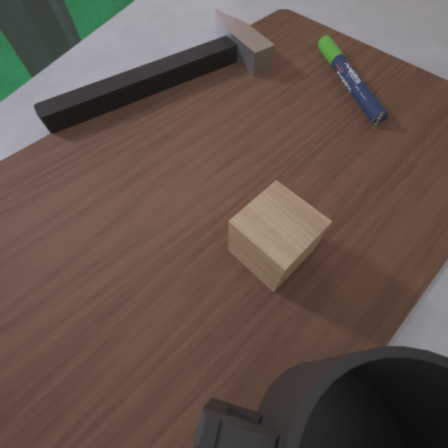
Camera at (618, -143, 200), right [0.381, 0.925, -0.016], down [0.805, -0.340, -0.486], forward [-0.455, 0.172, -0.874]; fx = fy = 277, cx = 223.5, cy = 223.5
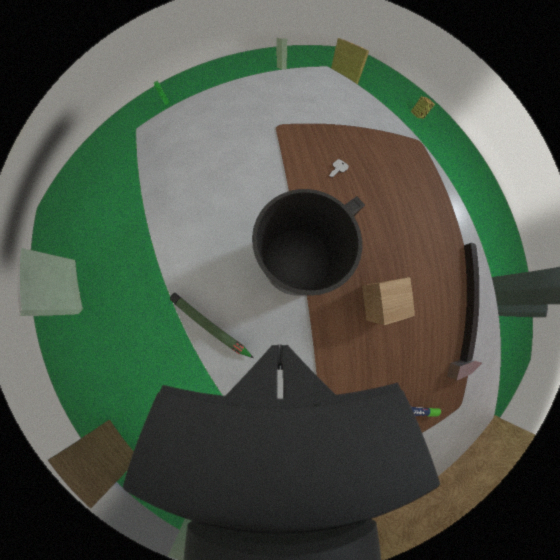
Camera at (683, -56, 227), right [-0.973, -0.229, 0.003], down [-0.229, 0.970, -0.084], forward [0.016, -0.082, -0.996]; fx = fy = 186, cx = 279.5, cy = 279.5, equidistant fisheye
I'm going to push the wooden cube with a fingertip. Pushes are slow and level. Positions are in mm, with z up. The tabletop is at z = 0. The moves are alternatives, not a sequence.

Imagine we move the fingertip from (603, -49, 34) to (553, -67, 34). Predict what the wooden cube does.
It slides, and turns counterclockwise by about 35° (seen from above).

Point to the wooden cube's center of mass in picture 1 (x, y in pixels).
(274, 237)

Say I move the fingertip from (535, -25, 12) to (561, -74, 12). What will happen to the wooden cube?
It slides, and turns clockwise by about 25° (seen from above).

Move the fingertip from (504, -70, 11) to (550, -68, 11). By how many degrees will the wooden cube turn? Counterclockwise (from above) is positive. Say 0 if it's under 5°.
-39
